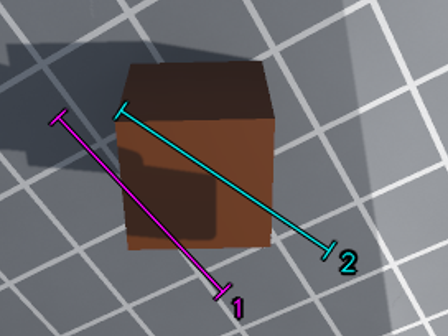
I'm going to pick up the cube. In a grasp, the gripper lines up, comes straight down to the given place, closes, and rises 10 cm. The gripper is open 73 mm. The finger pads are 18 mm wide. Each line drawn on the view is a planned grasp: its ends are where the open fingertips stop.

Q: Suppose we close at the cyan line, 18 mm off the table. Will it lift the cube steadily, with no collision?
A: No.
